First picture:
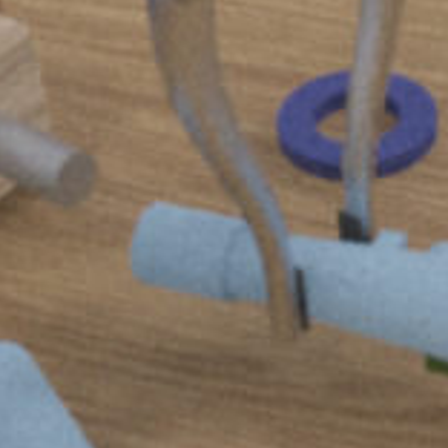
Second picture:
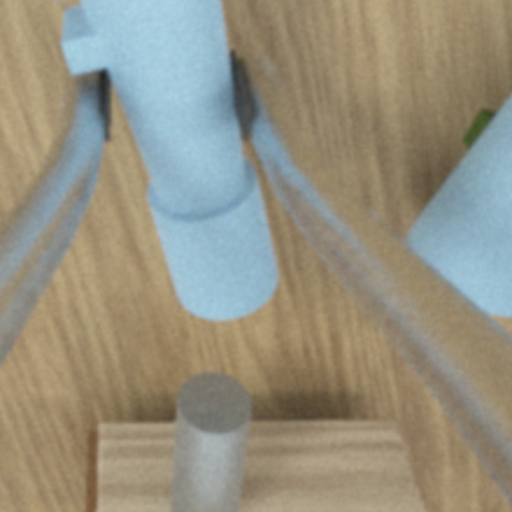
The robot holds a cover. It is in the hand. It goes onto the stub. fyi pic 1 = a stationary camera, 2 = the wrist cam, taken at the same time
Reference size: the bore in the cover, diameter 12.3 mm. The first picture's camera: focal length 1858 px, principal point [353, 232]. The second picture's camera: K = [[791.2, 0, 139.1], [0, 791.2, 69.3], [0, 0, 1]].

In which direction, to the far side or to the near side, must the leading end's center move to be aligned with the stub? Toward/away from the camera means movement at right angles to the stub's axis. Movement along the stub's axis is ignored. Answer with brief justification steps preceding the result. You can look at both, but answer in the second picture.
The second picture: leading end at [226, 280], stub at [214, 401]
The first picture: leading end at [150, 242], stub at [75, 179]
Let g be the gap along the axis, d the offset away from the second picture's camera, and s the offset to the right in the second picture
s ≈ 0.1 mm
In the second picture it looks 17.6 mm out along the axis: 0.63 g + 0.77 d = 17.6
In the first picture it looks 4.8 mm across the axis (down is positive): 0.77 d + 0.63 s = 4.8
Solving: g = 20.4 mm, d = 6.2 mm
Answer: Near side

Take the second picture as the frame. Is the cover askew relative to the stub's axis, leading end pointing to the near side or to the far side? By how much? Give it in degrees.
Far side, 4°
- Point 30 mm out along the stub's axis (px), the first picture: [187, 233]
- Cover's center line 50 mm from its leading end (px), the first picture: [387, 294]
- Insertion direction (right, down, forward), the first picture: [-0.79, -0.35, 0.51]
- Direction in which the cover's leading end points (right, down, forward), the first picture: [-0.92, -0.19, 0.34]
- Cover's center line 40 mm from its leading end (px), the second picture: [169, 65]
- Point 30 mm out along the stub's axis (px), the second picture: [228, 260]
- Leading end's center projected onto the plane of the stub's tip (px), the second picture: [217, 371]
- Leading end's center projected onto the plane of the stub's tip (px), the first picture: [76, 206]

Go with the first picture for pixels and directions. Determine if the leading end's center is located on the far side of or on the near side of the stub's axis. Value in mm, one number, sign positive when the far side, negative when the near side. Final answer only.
3.9

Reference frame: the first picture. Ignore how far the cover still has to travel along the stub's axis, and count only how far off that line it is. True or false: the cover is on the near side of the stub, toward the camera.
False
